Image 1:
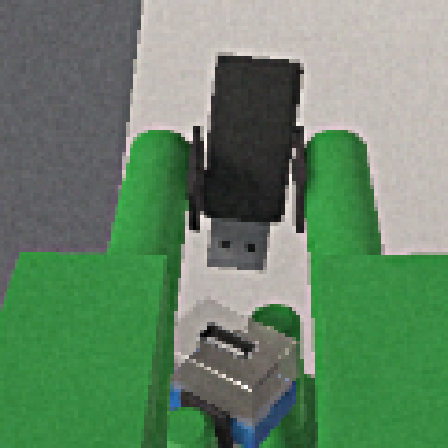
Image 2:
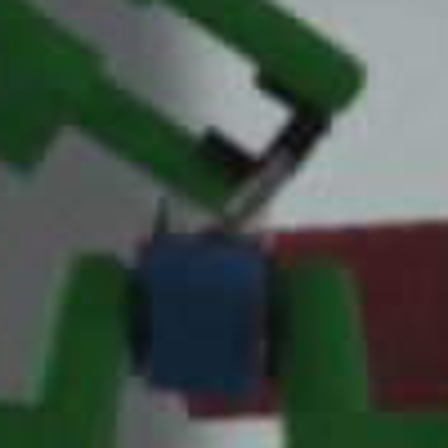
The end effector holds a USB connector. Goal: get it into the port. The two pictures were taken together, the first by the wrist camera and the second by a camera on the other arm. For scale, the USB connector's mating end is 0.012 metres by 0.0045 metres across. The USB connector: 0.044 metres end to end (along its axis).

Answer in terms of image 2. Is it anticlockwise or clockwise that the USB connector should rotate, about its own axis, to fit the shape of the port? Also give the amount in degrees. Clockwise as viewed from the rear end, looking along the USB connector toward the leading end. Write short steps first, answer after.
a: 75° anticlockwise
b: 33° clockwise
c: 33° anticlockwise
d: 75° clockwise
Across its leading end, its midline runs from (243, 193) to (262, 208)
Matched to the port, that would run from (241, 198) to (264, 203)
So it's rolled about 33° anticlockwise
=> b
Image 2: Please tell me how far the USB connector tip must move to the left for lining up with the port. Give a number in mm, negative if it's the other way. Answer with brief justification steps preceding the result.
Leading end at (252, 200), port at (217, 257)
Gap along the axis ≈ 20.0 mm
Pushed straight in, it lands at (241, 259)
Its miss has a component of 23.6 px to the right
Scale that way ≈ 5.82 px/mm
Offset = 23.6 / 5.82 = 4.1 mm
=> 4.1
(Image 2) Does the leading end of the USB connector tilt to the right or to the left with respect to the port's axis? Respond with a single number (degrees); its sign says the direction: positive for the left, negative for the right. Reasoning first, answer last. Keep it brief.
Leading end at (252, 200)
30 mm back along its center line: (298, 134)
If it were straight, that would be at (266, 129)
The difference has a component of 32.2 px to the right
At about 4.73 px/mm, that's 32.2 / 4.73 = 6.8 mm
Its rear end leans asin(6.8 / 30) = 13° that way, so its leading end points to the left
=> 13
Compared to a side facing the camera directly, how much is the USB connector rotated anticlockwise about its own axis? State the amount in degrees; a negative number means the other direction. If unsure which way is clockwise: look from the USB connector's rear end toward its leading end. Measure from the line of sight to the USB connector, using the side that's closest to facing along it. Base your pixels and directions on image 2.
6
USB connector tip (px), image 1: (235, 264)
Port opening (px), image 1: (227, 341)
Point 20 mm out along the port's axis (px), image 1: (225, 275)
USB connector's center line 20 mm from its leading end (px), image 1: (245, 178)
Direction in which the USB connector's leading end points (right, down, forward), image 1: [-0.11, 0.97, 0.24]
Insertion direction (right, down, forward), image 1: [0.01, 0.90, 0.43]
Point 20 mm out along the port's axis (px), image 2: (231, 198)
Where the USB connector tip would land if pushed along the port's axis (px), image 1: (237, 330)
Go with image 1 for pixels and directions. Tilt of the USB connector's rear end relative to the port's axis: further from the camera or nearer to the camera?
Further
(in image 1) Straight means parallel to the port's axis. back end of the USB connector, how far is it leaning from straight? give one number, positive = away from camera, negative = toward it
+11°
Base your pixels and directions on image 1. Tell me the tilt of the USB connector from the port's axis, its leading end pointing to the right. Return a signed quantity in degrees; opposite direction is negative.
-7
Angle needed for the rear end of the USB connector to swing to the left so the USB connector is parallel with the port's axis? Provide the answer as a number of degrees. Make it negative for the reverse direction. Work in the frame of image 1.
7
